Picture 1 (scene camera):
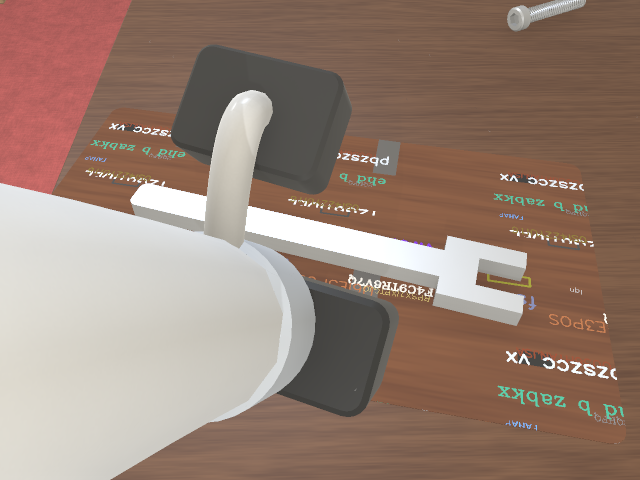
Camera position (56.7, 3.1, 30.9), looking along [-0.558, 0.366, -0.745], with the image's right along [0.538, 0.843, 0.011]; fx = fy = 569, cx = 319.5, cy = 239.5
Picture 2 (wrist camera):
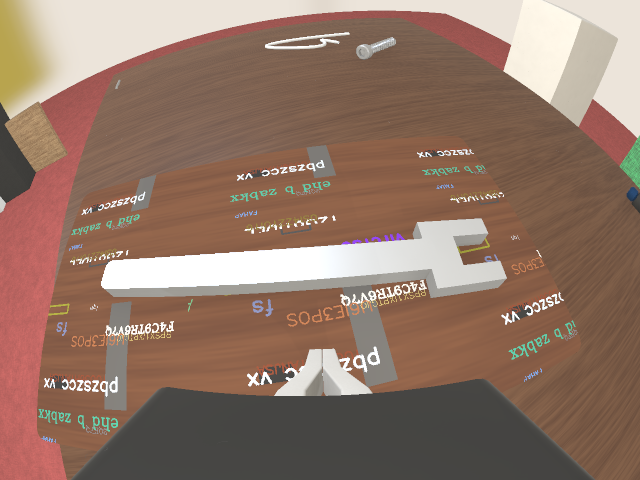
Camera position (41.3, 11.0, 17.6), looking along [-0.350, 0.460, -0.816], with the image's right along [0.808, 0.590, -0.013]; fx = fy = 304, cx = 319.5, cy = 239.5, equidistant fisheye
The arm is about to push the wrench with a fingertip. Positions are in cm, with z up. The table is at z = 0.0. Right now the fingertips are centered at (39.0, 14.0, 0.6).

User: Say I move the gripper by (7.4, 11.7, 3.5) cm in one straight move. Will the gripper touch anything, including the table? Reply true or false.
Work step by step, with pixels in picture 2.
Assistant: Path of the gripper's tip: (322, 361) to (527, 247)
Height above the table: 0.6 cm to 4.1 cm
Nothing is in the way.
Answer: false

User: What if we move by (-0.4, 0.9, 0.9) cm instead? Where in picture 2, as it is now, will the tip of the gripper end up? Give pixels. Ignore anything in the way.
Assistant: (325, 339)

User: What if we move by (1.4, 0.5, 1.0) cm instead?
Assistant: (350, 364)
